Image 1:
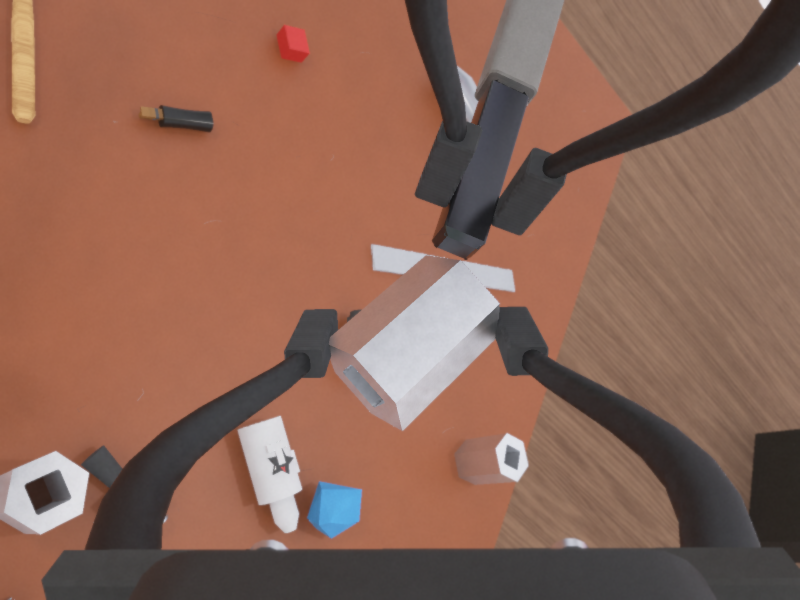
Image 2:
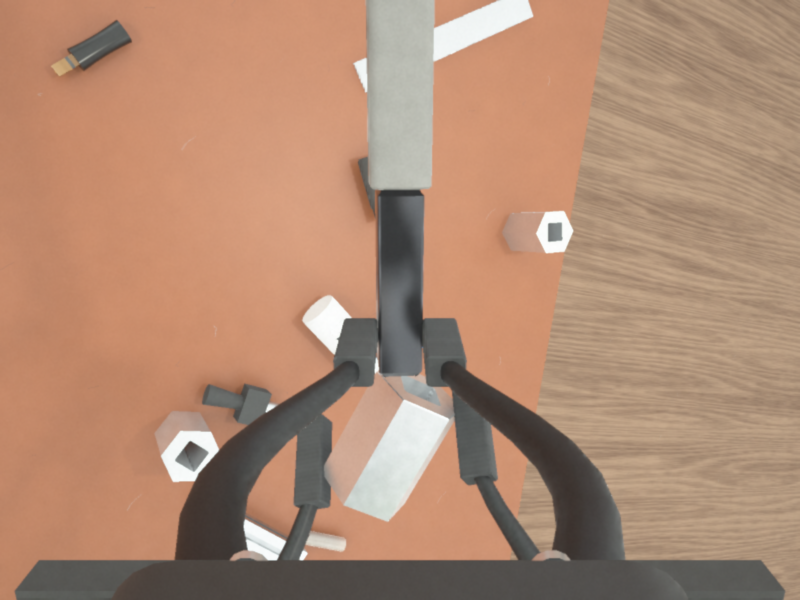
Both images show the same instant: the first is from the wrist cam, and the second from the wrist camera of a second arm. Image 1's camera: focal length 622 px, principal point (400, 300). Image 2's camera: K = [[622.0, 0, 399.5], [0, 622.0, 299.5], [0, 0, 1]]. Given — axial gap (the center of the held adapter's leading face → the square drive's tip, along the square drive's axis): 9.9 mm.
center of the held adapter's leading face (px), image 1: (462, 294)
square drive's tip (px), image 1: (456, 248)
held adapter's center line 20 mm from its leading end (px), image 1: (414, 339)
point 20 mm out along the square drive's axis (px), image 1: (435, 311)
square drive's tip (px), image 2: (399, 370)
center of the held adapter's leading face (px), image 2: (420, 389)
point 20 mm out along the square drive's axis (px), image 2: (398, 428)
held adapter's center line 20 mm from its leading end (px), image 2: (391, 440)
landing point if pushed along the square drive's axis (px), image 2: (420, 361)
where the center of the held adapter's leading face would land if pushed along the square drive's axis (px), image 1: (471, 265)

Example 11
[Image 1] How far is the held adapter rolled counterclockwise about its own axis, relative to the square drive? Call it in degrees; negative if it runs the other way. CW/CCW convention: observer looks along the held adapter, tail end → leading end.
-1

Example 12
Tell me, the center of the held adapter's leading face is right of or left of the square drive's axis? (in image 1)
right

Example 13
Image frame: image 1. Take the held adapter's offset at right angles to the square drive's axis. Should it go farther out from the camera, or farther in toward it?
Farther in toward the camera, 7.7 mm.

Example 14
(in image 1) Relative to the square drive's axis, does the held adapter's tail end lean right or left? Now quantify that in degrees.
left, 27°

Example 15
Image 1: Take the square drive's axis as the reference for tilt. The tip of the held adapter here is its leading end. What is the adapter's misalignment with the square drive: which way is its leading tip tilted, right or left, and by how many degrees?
Right, 27 degrees

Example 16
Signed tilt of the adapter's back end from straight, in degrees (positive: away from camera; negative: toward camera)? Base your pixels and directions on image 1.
-7°

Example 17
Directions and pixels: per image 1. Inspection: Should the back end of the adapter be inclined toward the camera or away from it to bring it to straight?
The back end should be inclined 7° away from the camera.
